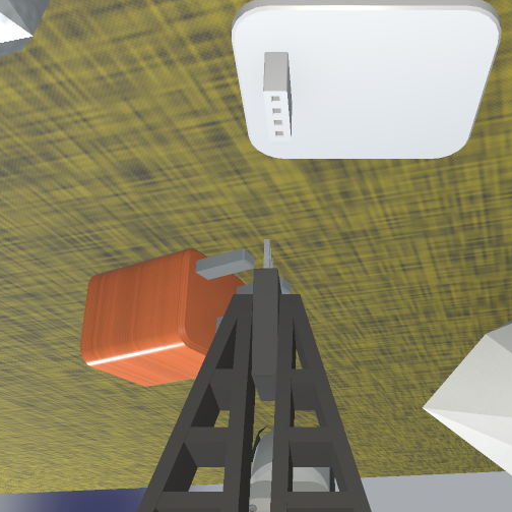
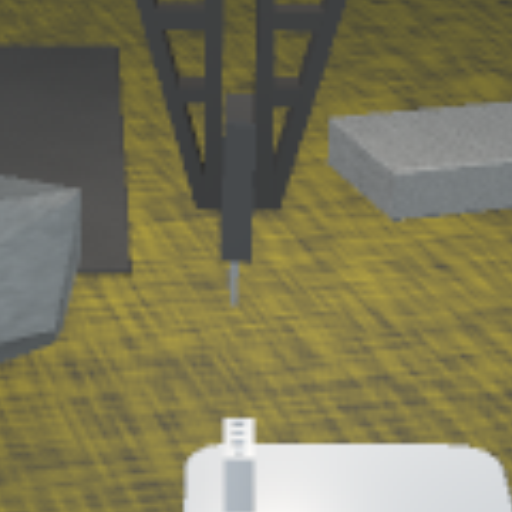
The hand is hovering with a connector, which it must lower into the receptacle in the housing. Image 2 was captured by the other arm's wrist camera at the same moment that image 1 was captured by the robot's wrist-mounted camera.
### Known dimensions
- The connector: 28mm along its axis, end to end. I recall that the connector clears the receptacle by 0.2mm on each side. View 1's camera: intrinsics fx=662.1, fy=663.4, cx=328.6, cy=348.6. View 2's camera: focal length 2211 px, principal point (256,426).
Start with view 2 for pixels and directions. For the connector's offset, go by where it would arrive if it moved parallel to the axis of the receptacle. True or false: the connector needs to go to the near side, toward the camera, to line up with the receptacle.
False
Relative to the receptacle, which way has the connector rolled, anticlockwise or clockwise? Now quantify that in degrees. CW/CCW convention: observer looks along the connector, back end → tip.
0°
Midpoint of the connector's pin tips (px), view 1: (269,254)
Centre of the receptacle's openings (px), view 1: (277,117)
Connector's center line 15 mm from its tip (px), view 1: (268,324)
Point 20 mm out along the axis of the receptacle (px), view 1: (275,202)
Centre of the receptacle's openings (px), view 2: (239,437)
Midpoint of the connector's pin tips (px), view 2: (232,290)
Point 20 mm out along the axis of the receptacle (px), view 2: (241,320)
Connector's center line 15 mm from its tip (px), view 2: (236,194)
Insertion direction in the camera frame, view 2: [-0.02, 0.90, 0.43]
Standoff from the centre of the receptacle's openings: 27.6 mm
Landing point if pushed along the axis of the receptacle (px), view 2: (230,456)
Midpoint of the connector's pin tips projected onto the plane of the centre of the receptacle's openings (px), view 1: (273,138)
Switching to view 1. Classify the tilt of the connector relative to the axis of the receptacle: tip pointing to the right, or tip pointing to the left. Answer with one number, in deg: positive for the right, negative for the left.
-1
